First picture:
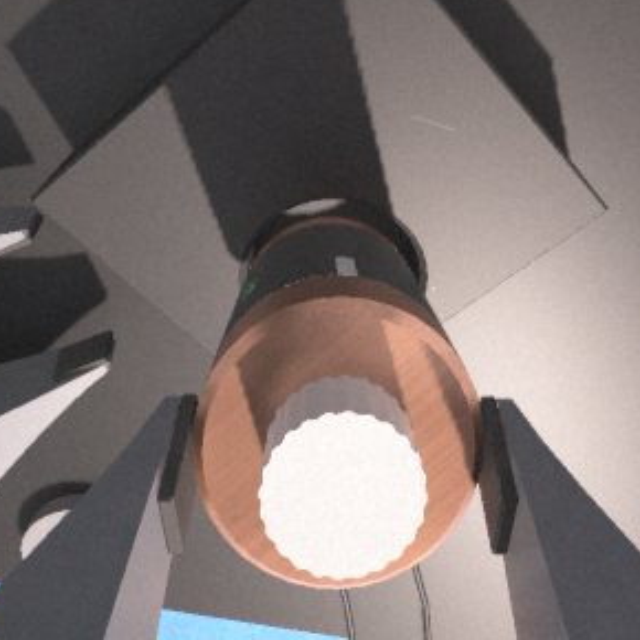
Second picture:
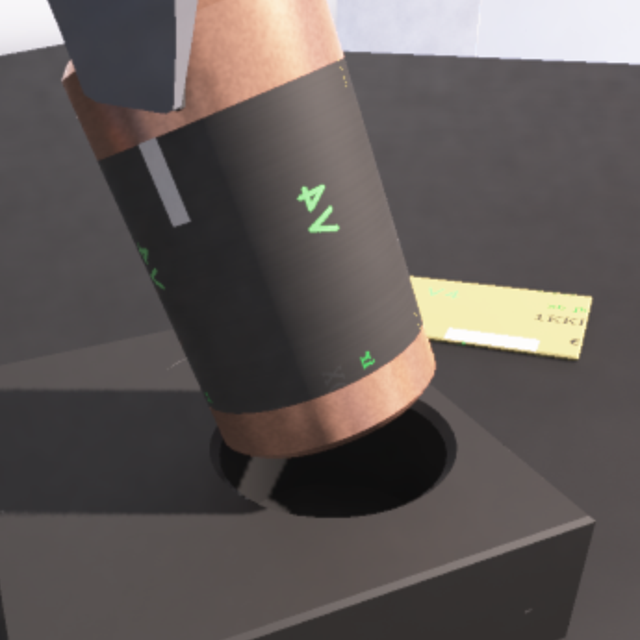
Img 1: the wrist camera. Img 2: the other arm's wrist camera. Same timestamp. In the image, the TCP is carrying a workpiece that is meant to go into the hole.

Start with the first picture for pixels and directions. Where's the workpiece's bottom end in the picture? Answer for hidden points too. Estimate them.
[328, 301]
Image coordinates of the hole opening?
[333, 280]
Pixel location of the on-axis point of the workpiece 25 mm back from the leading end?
[331, 334]
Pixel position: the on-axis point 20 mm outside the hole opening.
[333, 326]
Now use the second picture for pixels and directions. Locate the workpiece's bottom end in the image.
[328, 403]
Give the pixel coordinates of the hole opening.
[331, 440]
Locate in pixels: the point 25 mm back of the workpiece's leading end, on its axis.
[287, 294]
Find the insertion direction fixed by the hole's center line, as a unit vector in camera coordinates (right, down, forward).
[0.04, 0.81, 0.58]
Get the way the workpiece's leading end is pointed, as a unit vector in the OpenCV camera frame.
[0.35, 0.83, 0.43]
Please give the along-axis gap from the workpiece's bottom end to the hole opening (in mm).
10.1
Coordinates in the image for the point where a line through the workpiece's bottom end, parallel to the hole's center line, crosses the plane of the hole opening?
[329, 442]
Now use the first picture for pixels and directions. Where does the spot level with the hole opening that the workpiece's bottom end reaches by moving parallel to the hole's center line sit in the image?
[329, 279]
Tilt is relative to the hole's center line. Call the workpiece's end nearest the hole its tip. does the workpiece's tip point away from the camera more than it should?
yes
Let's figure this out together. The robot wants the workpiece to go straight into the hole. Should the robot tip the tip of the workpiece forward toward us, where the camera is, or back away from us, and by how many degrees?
Forward toward us, 20 degrees.
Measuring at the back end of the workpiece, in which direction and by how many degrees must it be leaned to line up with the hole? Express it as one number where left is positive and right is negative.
+2°
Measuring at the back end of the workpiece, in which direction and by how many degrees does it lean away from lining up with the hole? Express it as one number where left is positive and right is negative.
-2°
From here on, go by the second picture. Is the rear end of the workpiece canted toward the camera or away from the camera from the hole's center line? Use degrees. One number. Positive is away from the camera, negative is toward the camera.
7
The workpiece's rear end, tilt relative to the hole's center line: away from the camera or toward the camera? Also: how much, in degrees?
7° away
